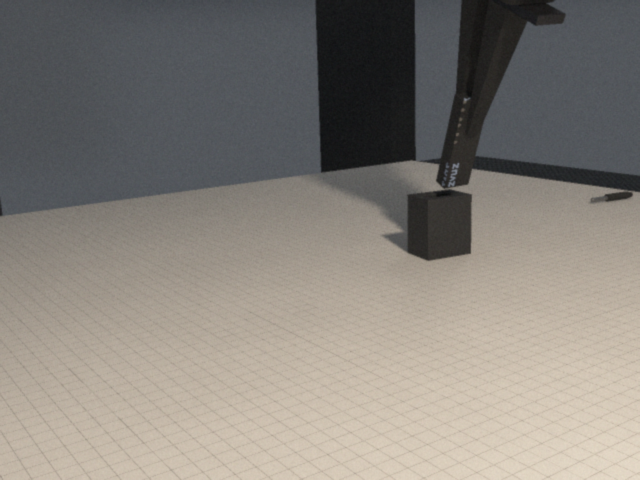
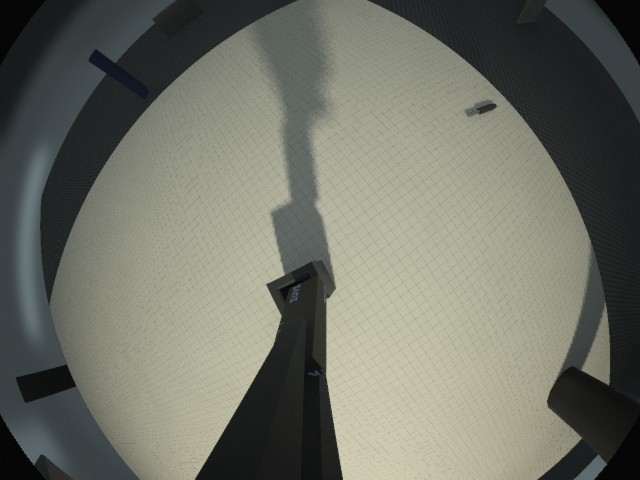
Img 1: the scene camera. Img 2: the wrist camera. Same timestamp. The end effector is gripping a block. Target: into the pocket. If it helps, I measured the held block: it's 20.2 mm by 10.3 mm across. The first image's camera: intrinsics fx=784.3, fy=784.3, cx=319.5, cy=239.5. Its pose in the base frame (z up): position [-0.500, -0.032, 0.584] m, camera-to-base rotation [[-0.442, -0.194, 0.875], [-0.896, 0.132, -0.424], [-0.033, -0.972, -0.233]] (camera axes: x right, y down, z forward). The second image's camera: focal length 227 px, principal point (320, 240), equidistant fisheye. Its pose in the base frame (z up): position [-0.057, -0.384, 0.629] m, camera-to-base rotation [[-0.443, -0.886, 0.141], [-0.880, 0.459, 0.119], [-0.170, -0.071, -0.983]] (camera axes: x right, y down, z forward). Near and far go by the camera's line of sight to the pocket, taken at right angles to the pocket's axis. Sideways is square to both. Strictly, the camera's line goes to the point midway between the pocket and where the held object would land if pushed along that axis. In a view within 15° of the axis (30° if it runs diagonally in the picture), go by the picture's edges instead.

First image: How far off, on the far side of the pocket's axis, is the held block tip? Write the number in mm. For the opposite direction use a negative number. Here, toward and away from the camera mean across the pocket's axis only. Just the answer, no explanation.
4.4
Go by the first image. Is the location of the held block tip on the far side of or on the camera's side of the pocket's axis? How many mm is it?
Far side, 4.4 mm
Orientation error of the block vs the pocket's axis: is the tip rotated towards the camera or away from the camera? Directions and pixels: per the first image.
Away
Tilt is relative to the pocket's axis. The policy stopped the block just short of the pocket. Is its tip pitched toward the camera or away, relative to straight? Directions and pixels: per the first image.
Its tip is pitched away from the camera.
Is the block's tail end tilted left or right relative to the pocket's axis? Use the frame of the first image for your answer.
Right
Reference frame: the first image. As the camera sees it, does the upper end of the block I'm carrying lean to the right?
Yes
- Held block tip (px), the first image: (452, 183)
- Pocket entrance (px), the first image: (439, 194)
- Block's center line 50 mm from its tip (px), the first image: (467, 117)
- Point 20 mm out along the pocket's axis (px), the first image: (439, 165)
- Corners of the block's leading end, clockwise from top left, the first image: (435, 181), (459, 177), (468, 184), (443, 189)
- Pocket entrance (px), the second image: (296, 290)
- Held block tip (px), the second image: (307, 288)
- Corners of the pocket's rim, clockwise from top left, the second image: (278, 289), (307, 275), (315, 292), (286, 305)
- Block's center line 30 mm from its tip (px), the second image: (303, 317)
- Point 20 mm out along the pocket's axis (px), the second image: (287, 296)
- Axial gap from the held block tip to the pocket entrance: 7.0 mm
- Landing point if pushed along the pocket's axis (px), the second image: (310, 286)
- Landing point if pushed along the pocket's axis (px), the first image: (451, 193)
